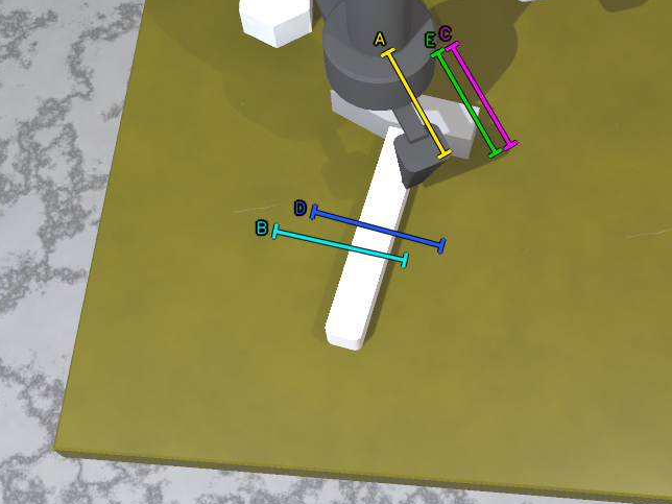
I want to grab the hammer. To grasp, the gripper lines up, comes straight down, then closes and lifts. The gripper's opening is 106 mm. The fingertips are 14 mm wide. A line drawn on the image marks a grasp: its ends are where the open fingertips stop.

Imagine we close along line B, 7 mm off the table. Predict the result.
It swings in the fingers, since they grip too far from its center of mass.
